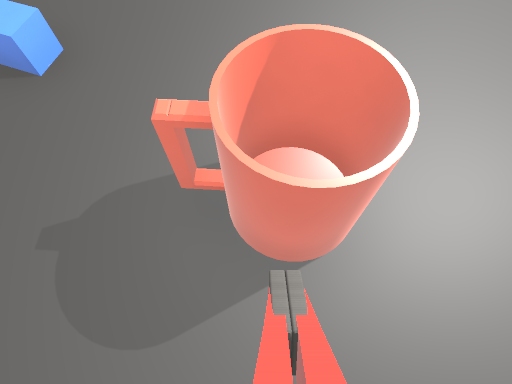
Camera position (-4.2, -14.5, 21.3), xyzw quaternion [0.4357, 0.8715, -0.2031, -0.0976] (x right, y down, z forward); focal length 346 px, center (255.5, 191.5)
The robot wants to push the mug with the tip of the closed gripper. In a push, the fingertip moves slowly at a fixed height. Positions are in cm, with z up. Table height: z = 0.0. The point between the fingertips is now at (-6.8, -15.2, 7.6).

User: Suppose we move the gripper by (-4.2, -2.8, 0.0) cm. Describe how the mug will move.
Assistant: It slides along with almost no turn.

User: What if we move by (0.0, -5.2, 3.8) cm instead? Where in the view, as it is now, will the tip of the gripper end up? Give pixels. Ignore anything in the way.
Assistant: (163, 171)

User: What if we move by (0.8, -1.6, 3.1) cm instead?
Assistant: (235, 260)

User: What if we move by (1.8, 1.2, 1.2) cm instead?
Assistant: (285, 346)

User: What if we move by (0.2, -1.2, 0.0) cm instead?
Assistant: (255, 274)

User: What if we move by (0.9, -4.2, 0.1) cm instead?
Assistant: (187, 244)

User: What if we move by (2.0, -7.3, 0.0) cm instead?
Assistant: (116, 223)
